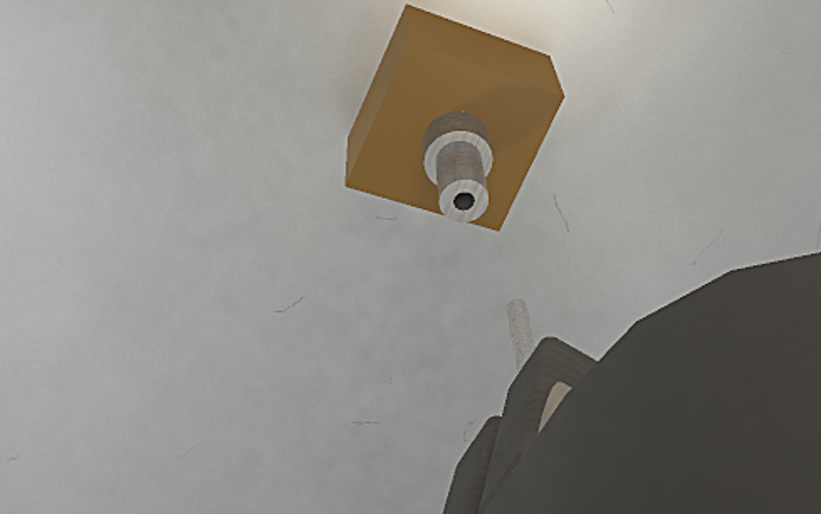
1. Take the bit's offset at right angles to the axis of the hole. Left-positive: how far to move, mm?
5.4 mm
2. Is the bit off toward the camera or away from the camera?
away from the camera
